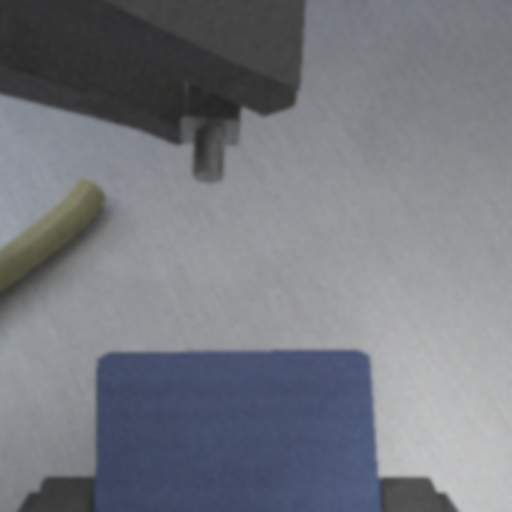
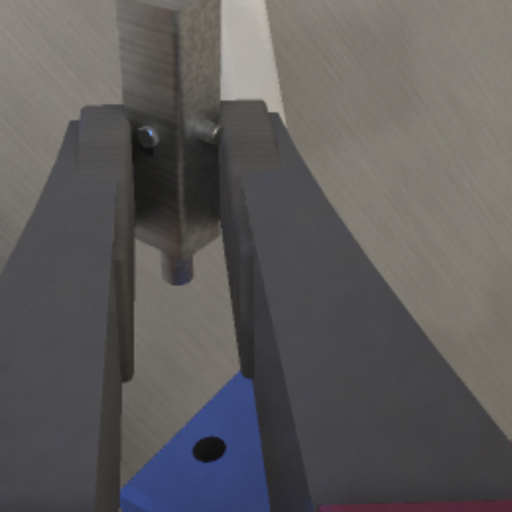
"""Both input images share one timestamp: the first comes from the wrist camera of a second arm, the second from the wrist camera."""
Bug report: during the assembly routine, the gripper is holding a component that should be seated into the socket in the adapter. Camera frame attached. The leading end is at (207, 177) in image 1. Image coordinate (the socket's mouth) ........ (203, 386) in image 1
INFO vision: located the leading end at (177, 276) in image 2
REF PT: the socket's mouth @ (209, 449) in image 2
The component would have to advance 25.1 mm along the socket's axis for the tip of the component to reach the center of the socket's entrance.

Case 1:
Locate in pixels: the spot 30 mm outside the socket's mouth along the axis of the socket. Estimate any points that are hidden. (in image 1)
(198, 142)

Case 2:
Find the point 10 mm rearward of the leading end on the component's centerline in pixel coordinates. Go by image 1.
(213, 96)

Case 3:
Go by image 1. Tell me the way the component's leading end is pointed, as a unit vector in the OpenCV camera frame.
[-0.07, 0.98, -0.16]

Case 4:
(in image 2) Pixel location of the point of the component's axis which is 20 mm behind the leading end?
(172, 121)

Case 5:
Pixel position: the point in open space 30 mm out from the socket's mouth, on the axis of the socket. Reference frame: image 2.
(160, 243)

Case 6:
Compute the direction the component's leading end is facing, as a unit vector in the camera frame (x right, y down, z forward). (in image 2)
[0.04, 0.93, 0.37]

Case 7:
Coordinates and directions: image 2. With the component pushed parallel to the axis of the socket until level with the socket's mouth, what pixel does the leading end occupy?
(216, 446)

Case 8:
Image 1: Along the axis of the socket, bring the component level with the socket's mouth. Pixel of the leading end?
(212, 385)

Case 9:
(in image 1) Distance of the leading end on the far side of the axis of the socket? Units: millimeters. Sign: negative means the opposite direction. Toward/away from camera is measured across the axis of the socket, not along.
-0.5

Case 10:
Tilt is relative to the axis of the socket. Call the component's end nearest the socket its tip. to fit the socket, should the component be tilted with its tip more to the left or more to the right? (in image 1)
right

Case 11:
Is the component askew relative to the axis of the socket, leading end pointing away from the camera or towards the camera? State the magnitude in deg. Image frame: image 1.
8 deg away

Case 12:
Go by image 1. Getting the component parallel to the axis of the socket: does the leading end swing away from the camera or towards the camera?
towards
